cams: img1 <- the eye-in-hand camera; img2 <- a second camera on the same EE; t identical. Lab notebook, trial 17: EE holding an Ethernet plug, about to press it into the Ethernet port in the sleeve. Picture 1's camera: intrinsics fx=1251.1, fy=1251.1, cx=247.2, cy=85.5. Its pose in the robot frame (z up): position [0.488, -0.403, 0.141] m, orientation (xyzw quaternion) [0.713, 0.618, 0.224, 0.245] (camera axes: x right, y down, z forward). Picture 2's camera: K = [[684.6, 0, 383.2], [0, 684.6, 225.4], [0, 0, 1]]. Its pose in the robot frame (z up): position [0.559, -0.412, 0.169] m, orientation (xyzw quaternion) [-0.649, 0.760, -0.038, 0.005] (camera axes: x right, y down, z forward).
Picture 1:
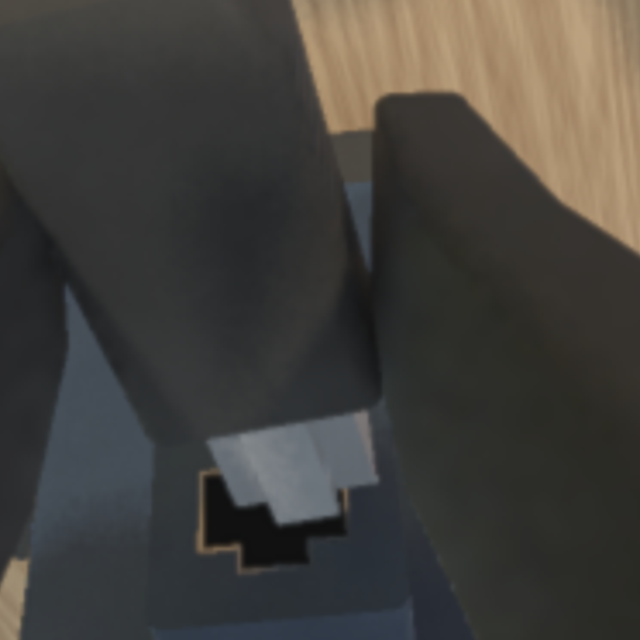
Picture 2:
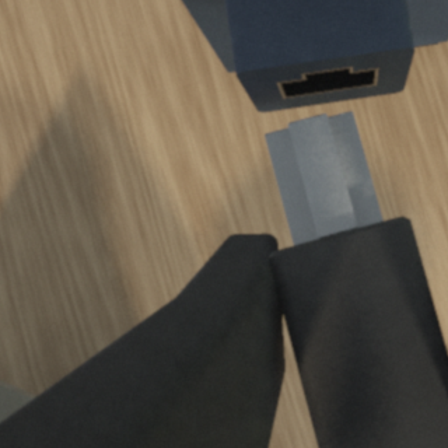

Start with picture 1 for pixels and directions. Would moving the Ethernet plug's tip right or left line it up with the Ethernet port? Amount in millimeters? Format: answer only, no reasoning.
3.3 mm left
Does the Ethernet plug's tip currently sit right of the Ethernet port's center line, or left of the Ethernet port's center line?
right
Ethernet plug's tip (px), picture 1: [304, 461]
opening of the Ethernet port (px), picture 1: [273, 504]
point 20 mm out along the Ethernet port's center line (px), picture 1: [241, 356]
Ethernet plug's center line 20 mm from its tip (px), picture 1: [245, 311]
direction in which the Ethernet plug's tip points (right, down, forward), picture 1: [0.24, 0.74, 0.63]
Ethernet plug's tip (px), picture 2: [310, 127]
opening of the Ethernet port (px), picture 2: [329, 83]
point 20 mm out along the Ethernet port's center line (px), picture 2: [352, 233]
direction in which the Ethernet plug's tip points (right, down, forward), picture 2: [-0.27, -0.96, 0.08]
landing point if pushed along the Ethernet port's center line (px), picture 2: [304, 87]
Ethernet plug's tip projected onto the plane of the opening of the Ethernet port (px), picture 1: [310, 497]
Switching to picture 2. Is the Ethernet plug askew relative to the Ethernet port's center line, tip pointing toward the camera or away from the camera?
away
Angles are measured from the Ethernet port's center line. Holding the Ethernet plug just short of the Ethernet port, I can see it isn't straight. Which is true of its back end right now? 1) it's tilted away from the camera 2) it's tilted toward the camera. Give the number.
2
